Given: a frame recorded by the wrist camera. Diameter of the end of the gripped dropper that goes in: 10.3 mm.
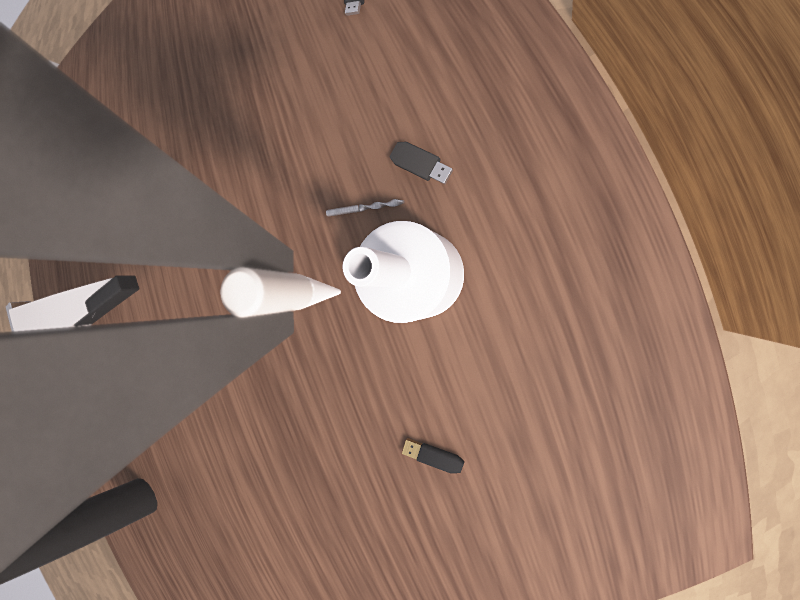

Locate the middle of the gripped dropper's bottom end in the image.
(338, 291)

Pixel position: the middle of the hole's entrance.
(360, 266)

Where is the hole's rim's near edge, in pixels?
(372, 266)

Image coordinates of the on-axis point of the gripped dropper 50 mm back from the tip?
(295, 291)

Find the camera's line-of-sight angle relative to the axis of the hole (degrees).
24°

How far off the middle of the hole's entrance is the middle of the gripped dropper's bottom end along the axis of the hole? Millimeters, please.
22 mm

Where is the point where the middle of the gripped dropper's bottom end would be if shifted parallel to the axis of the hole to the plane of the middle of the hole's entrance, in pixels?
(360, 291)

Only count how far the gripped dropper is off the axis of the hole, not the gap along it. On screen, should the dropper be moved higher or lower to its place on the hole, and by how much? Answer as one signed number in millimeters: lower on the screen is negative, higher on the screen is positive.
+11 mm

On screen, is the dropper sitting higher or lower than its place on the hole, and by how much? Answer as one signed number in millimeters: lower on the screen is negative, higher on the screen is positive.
-11 mm

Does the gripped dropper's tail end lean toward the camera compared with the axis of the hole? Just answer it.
yes

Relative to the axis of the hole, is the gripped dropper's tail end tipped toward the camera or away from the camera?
toward

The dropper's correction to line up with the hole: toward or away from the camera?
Away

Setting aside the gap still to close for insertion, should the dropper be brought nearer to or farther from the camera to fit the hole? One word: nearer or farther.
farther

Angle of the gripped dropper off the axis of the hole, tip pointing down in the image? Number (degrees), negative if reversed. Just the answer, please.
+1
